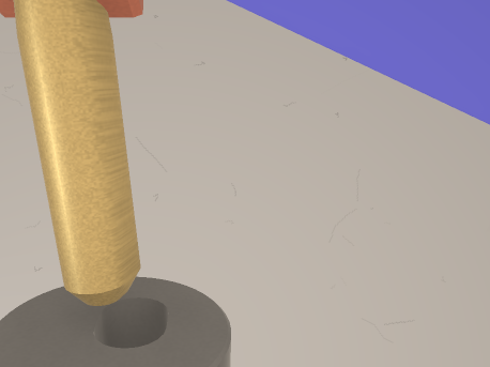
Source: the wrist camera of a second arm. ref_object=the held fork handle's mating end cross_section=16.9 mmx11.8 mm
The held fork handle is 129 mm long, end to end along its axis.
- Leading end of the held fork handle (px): [106, 294]
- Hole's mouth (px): [132, 320]
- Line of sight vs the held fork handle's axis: 66°
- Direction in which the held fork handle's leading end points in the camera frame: [0.06, 0.94, 0.35]
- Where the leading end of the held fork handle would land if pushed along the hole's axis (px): [108, 313]
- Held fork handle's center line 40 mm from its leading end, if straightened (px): [86, 71]

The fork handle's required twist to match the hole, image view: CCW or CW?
CCW

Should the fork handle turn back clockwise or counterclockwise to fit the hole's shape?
counterclockwise

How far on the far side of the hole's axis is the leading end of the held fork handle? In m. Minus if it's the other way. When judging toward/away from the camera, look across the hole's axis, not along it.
0.0037

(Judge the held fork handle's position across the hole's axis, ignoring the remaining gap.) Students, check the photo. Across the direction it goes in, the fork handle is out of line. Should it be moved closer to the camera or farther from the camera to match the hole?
Closer

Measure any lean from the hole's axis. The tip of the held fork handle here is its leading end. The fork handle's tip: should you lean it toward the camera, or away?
away

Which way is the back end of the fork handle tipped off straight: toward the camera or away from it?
The back end is tipped away from the camera.

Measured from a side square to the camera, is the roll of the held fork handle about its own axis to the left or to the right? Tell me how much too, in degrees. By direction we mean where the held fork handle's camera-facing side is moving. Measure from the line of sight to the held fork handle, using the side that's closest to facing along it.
Left, 33°

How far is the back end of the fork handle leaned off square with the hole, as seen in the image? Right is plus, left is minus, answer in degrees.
-3°

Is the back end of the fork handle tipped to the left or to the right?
left
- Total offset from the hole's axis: 0.0057 m
